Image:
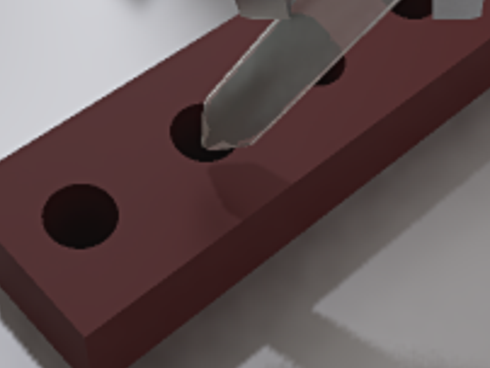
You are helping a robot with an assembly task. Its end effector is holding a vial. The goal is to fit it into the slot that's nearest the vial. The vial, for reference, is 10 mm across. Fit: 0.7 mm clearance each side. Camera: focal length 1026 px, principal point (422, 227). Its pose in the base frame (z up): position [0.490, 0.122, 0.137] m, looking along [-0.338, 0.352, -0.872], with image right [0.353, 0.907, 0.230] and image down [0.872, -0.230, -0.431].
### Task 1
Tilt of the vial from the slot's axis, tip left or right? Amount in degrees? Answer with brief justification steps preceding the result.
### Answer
Tip at (208, 143)
30 mm back along its center line: (299, 47)
If it were straight, that would be at (219, 32)
The difference has a component of 81.4 px right
At about 7.36 px/mm, that's 81.4 / 7.36 = 11.1 mm
Its top leans asin(11.1 / 30) = 22° that way, so its tip points left
Answer: left, 22°
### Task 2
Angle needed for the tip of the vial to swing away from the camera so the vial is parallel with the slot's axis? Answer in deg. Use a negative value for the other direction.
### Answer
1
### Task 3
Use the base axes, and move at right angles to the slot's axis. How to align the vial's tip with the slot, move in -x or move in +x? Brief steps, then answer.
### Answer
Move right ≈ -0.8 mm, along [0.35, 0.94, 0.00]
Move away from the camera ≈ 5.2 mm, along [-0.94, 0.35, 0.00]
x: -0.8 × 0.35 + 5.2 × -0.94 = -5.2 mm
Answer: -x
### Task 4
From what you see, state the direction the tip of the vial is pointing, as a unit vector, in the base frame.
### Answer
[-0.11, -0.35, -0.93]
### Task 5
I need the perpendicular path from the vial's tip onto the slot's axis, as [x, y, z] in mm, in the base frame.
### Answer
[-5.1, 1.1, 0.0]
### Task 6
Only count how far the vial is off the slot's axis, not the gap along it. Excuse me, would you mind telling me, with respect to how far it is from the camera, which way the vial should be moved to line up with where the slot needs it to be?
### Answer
Farther from the camera
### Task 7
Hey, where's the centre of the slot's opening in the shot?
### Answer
(205, 132)
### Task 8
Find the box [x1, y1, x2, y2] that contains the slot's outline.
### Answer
[169, 103, 239, 162]
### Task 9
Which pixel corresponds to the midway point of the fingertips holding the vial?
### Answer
(362, 8)
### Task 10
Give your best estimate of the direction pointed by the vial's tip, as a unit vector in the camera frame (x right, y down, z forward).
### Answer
[-0.57, 0.39, 0.72]
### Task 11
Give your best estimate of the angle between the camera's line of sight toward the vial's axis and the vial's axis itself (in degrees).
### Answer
38°
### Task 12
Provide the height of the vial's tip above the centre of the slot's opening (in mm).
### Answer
5.3 mm
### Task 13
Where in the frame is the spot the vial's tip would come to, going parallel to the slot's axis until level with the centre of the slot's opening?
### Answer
(207, 159)
